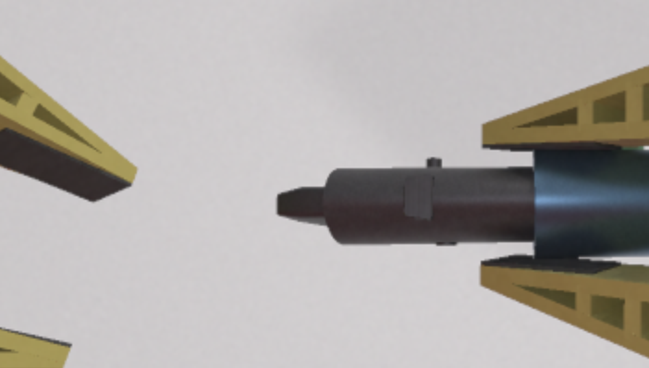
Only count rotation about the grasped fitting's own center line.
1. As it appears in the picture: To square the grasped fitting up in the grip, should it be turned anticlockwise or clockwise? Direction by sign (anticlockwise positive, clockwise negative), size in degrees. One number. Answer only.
10

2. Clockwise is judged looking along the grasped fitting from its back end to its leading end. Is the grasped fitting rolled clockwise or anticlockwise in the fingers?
clockwise

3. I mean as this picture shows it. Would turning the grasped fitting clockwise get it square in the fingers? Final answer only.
no
